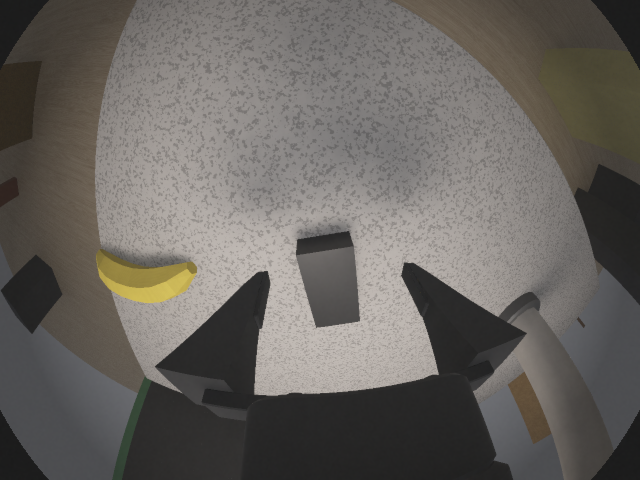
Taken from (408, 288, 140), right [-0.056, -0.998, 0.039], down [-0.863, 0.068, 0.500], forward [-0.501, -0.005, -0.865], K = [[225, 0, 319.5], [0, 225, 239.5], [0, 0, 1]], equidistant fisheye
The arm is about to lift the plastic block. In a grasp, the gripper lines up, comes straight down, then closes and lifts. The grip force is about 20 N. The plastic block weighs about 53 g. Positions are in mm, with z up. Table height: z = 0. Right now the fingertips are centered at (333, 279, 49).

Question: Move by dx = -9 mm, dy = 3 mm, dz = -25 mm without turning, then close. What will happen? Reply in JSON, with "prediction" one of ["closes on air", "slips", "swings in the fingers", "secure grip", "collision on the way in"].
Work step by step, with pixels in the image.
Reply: Open fingertips: (273, 264) and (384, 257)
Their height above the table: 24 mm
Way in: clear.
Between the pads: nothing. They close 3 mm short of it.
Answer: {"prediction": "closes on air"}

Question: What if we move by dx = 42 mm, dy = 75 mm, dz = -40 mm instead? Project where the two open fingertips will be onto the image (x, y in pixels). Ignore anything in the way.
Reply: (168, 194) and (264, 182)

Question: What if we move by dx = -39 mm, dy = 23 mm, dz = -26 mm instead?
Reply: (254, 297) and (352, 293)

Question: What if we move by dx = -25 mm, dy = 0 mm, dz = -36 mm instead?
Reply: (282, 272) and (381, 267)
